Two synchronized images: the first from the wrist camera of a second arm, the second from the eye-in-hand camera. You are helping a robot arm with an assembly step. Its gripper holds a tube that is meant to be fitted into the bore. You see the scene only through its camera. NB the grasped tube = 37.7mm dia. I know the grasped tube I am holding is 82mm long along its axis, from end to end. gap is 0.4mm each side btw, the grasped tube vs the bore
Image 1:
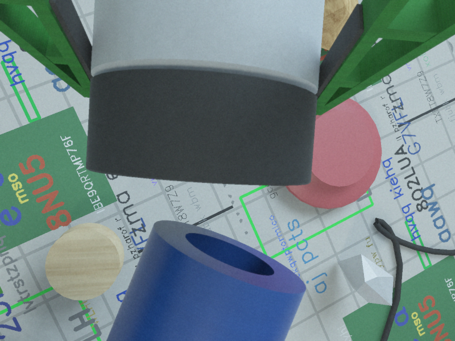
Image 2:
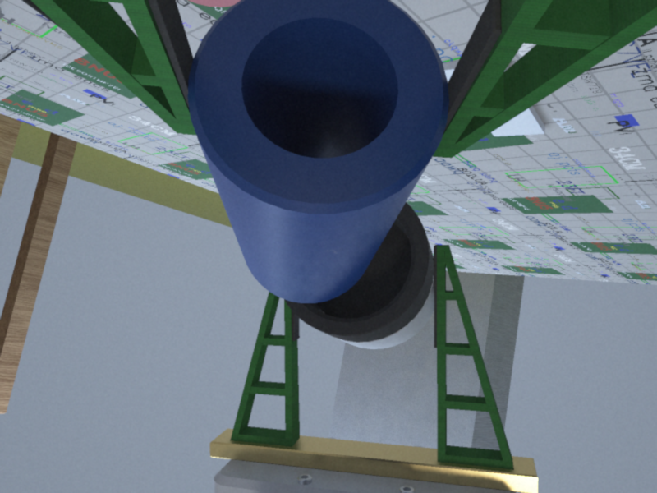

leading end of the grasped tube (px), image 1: (229, 252)
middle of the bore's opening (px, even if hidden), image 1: (200, 174)
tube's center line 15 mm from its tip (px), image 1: (205, 311)
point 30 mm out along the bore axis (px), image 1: (192, 304)
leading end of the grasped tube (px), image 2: (307, 237)
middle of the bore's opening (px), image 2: (348, 256)
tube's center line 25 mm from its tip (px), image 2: (310, 210)
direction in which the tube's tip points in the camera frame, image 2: [-0.06, 0.25, 0.97]
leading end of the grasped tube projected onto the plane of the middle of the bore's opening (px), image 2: (324, 253)
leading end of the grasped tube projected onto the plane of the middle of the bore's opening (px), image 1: (235, 176)

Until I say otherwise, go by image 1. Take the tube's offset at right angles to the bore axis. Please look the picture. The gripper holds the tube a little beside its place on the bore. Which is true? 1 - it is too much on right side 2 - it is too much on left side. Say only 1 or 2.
1

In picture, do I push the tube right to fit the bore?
No

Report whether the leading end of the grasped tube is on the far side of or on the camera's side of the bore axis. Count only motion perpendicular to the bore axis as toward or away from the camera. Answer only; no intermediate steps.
far side

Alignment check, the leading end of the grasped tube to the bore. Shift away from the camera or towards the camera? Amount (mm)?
1.2 mm towards

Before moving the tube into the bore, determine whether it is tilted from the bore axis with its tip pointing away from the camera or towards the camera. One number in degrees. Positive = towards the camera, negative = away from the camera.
-1

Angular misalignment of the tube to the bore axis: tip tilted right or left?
right

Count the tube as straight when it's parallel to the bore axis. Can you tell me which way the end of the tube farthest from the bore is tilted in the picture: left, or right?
Left

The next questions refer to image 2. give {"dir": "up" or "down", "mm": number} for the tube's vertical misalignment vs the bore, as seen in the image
{"dir": "up", "mm": 1.4}

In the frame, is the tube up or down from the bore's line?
It's up from the line in the frame.
